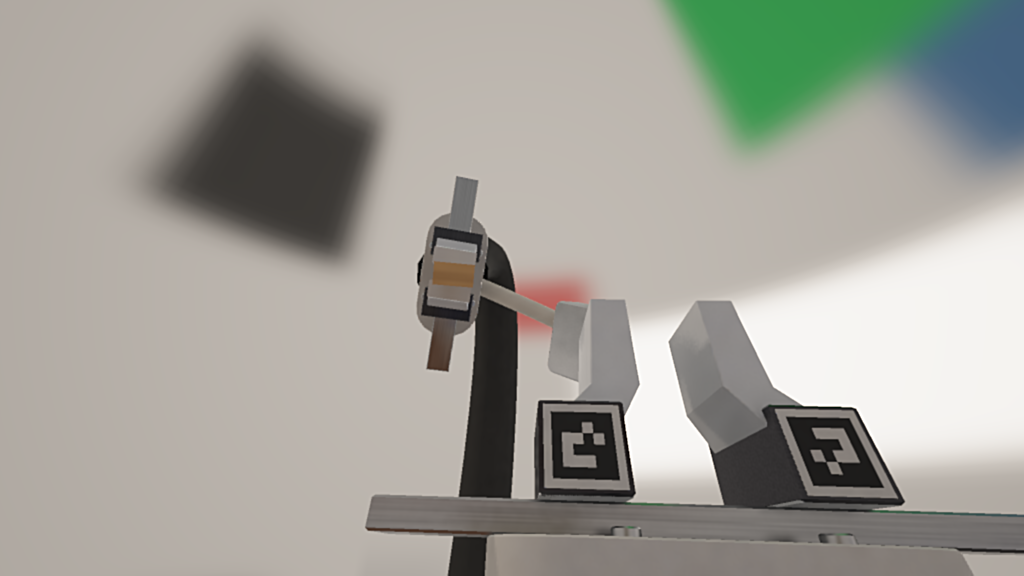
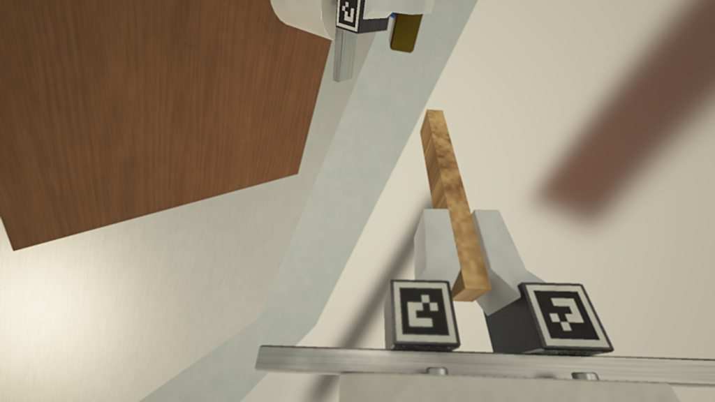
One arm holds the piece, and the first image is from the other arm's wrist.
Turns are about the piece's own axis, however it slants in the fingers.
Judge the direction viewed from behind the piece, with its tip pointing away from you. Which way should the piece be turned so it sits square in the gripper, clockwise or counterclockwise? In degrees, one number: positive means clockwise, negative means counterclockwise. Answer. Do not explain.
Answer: -4
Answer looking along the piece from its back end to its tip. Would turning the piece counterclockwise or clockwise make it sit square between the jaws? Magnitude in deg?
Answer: Counterclockwise, 4°
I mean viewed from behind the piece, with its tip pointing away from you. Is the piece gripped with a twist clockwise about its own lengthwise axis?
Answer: Yes
